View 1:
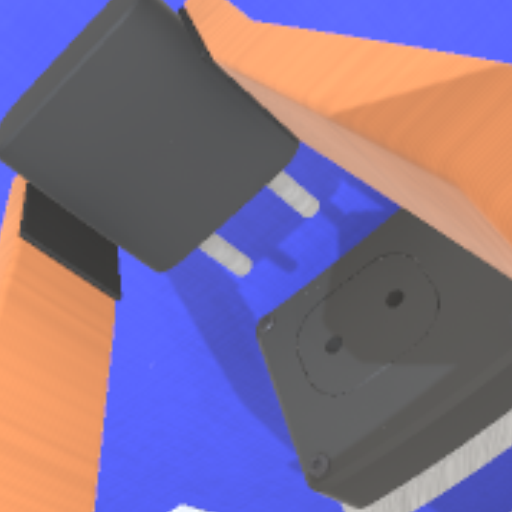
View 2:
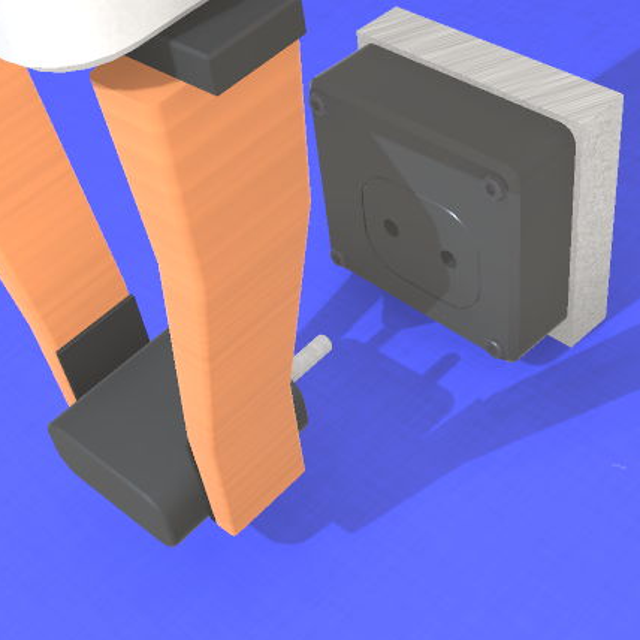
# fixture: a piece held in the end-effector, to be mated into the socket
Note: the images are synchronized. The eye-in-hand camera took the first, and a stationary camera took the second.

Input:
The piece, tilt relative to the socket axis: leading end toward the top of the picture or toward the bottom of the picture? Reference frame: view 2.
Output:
up

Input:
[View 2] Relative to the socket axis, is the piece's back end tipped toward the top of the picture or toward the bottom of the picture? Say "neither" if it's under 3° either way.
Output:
down
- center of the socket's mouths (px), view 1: (364, 322)
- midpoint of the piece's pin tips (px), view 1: (278, 240)
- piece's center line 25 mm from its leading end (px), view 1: (195, 174)
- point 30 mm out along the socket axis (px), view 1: (296, 264)
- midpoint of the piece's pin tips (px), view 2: (296, 323)
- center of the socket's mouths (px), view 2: (419, 243)
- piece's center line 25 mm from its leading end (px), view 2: (220, 389)
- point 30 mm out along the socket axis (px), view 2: (332, 308)
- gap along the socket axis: 39.7 mm
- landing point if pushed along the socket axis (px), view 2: (413, 236)
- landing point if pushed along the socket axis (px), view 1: (371, 321)

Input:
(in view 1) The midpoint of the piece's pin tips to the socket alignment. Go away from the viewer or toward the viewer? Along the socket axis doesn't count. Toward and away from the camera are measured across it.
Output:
away
